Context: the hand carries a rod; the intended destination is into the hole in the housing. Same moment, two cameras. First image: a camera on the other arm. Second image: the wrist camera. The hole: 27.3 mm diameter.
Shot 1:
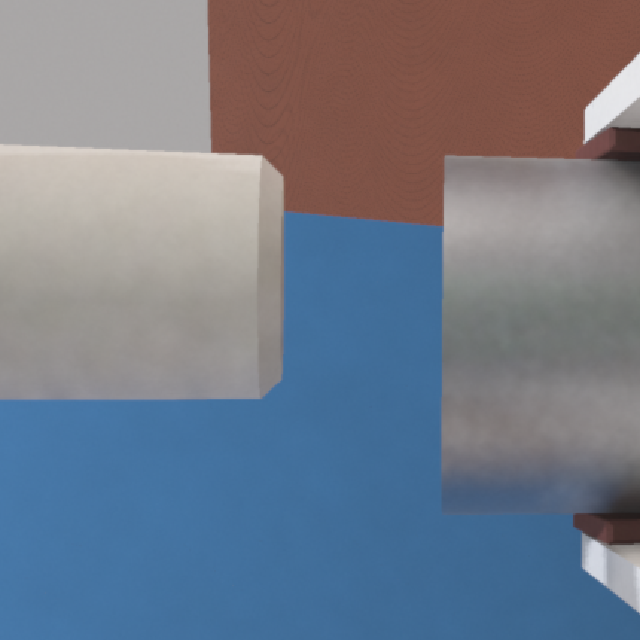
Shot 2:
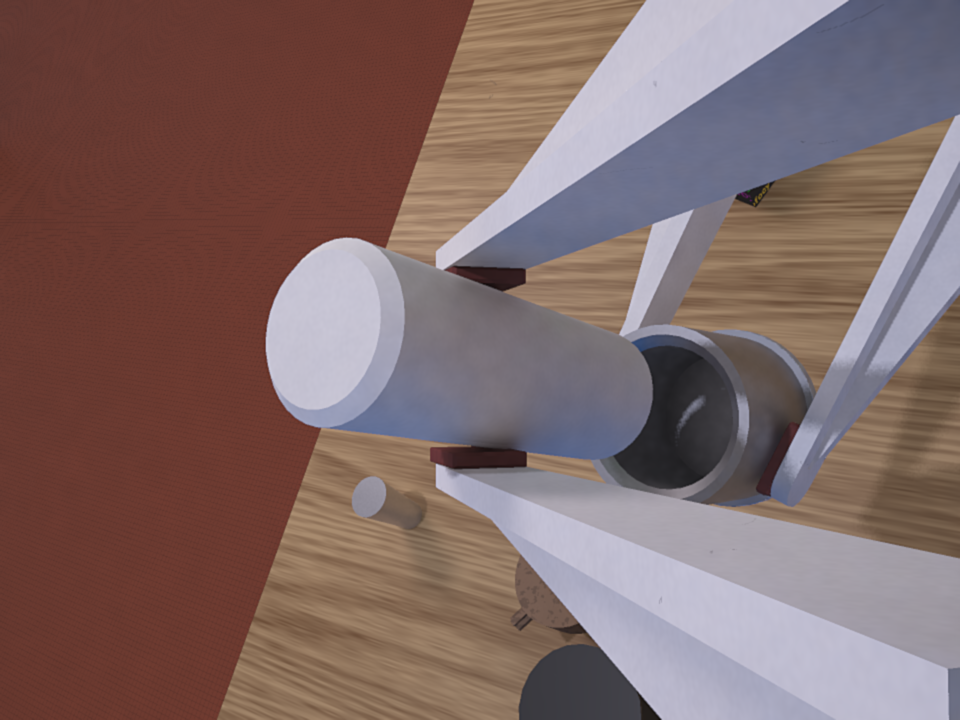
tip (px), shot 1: (282, 278)
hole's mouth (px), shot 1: (443, 335)
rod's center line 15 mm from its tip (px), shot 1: (115, 274)
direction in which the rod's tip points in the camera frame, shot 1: [0.97, 0.01, 0.25]
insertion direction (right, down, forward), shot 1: [0.99, 0.01, 0.14]
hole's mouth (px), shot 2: (659, 417)
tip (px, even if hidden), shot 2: (598, 395)
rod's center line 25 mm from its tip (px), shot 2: (520, 377)
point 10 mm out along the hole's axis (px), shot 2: (632, 416)
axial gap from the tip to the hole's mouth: 15.2 mm
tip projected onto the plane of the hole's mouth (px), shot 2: (639, 397)
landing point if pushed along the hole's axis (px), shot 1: (443, 280)
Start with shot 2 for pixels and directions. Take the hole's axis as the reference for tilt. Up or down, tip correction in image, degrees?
Up 6°
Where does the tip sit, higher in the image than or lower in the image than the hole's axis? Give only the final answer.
higher
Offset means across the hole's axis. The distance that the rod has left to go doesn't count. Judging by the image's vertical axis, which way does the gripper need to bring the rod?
Down
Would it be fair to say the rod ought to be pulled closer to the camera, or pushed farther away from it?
pulled
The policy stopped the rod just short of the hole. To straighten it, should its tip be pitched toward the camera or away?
Its tip should be pitched toward the camera.
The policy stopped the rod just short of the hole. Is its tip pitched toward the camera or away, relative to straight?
Its tip is pitched away from the camera.
